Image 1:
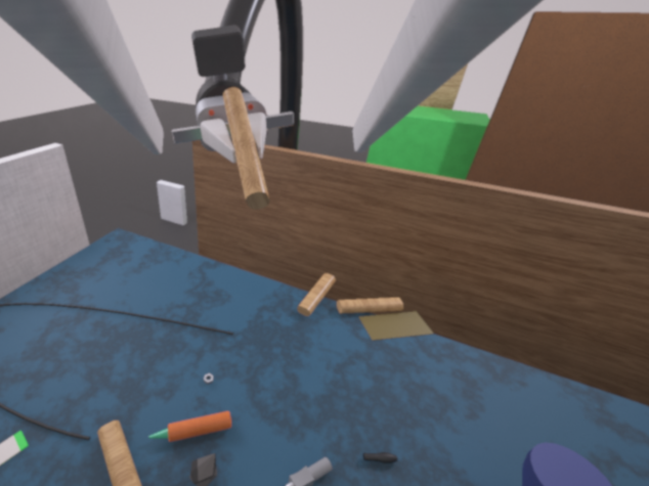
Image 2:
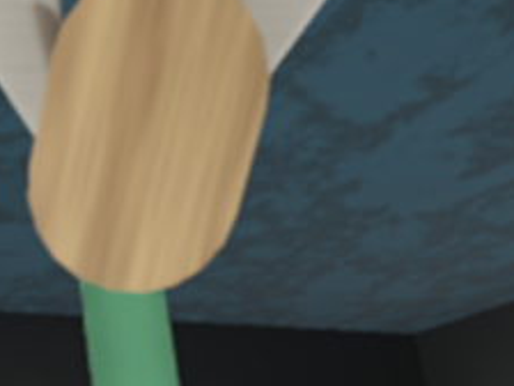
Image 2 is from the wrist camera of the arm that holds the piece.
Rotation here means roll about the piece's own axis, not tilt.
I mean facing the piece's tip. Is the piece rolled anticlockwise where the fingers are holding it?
Yes

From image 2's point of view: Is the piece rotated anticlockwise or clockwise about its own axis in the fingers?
Clockwise
